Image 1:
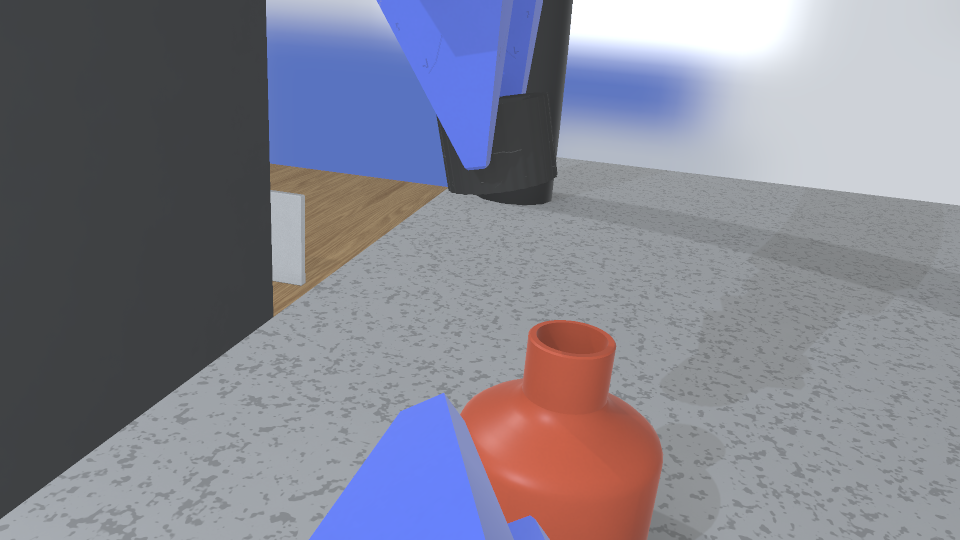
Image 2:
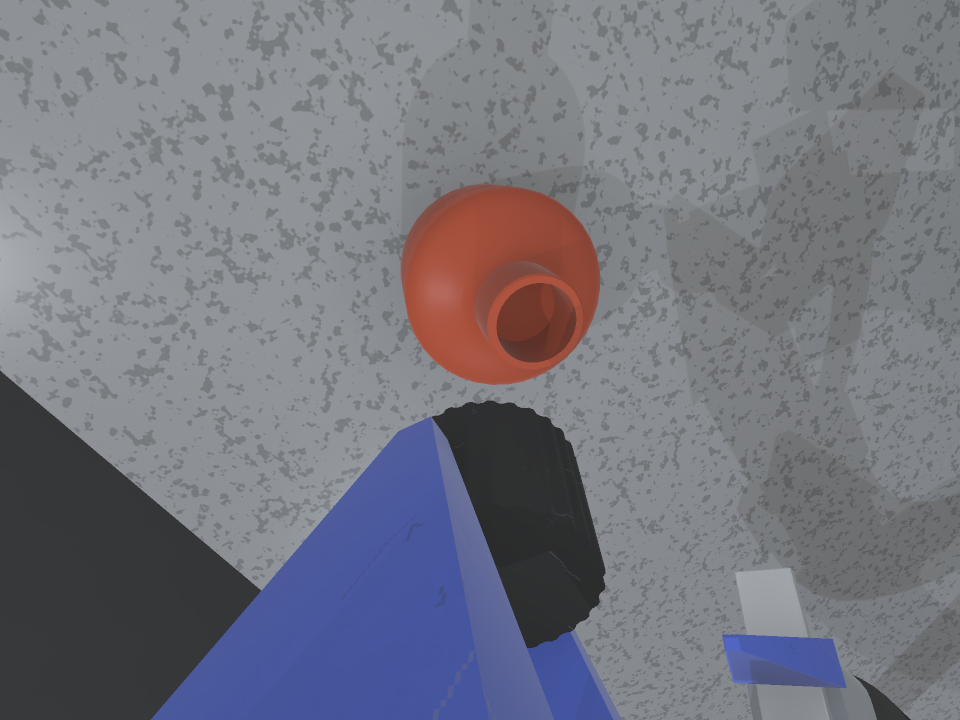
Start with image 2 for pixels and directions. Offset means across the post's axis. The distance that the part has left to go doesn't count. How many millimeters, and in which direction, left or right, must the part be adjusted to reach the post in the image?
21.3 mm, right
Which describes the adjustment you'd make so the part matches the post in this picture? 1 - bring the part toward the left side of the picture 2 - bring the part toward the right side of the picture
2
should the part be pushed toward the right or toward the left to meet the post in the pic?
toward the right
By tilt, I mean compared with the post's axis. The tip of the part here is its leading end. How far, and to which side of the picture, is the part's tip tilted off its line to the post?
11° to the right
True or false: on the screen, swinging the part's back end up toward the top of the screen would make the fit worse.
False
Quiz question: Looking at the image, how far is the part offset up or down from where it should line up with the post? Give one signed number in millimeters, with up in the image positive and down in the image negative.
-12.6 mm
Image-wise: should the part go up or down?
Up
